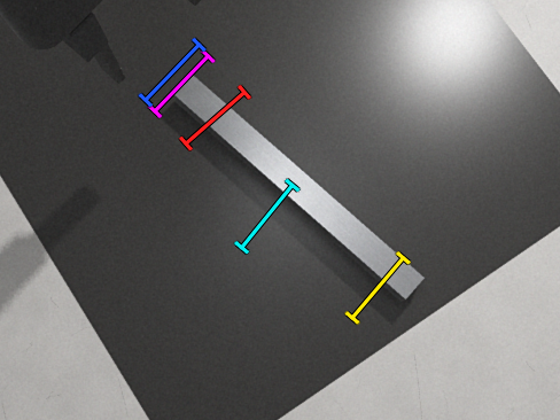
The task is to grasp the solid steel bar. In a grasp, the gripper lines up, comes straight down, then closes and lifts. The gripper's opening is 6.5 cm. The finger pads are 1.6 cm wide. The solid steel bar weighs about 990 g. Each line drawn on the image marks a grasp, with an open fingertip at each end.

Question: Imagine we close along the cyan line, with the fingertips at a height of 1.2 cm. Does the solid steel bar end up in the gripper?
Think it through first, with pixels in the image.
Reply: Open fingertips: (241, 247) and (292, 185)
Way in: a finger hits the solid steel bar at (289, 171).
Answer: No
